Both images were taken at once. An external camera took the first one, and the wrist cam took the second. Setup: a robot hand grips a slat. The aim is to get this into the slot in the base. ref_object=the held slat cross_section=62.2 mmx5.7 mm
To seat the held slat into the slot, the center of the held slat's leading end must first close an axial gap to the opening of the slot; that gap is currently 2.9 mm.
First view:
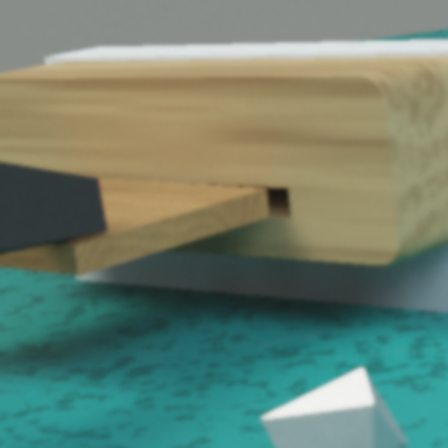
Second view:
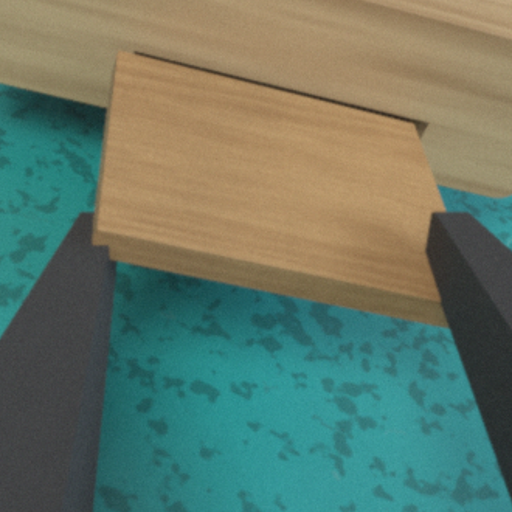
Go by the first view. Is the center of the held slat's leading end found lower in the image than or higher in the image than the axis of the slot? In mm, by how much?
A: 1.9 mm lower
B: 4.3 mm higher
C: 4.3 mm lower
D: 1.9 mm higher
D
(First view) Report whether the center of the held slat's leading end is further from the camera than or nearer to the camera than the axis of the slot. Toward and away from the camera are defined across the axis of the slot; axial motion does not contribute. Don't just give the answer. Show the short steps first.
The first view: leading end at [155, 194], slot at [178, 197]
The second view: leading end at [265, 99], slot at [280, 100]
Let g be the gap along the axis, d the offset away from the first view's camera, and s the offset downward in the first view
s ≈ -1.9 mm
In the first view it looks 4.4 mm out along the axis: 0.73 g + 0.68 d = 4.4
In the second view it looks -2.9 mm across the axis (right is positive): -0.98 d - 0.2 s = -2.9
Solving: g = 2.9 mm, d = 3.3 mm
=> Further
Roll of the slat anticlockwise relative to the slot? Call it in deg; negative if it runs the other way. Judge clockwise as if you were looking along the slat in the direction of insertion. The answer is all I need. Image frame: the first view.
-1
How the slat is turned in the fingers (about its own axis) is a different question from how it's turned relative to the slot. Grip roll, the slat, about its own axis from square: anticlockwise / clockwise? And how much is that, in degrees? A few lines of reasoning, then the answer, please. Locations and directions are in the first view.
Across its leading end, its midline runs from [153, 181] to [156, 208]
Square in the fingers, that would run from [150, 181] to [159, 208]
So it's rolled about 16° clockwise
=> Clockwise, 16 degrees
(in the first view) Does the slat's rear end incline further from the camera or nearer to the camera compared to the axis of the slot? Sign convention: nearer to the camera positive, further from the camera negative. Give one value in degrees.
2
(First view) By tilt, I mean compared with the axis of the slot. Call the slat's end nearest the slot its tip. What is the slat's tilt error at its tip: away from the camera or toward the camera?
The tip is off by 2° away from the camera.
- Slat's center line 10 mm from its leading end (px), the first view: [120, 204]
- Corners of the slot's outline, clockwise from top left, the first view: [74, 179], [288, 187], [291, 218], [78, 207]
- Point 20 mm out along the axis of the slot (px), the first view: [107, 217]
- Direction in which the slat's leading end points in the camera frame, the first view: [0.59, -0.24, 0.77]
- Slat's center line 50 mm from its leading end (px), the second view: [289, 274]
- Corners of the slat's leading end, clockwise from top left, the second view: [118, 49], [413, 123], [401, 145], [111, 74]
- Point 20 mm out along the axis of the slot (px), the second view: [287, 158]
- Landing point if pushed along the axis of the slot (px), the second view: [265, 91]
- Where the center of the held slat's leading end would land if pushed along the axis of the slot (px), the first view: [165, 192]
